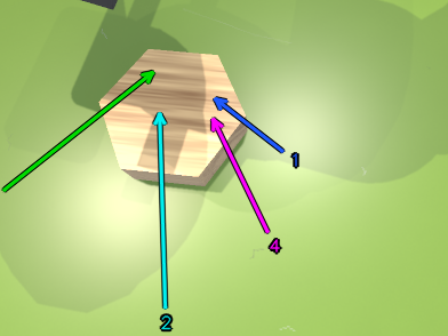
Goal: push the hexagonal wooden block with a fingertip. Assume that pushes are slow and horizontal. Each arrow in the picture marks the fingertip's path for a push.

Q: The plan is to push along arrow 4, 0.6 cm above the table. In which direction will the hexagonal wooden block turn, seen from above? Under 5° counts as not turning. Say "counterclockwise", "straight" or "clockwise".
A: counterclockwise
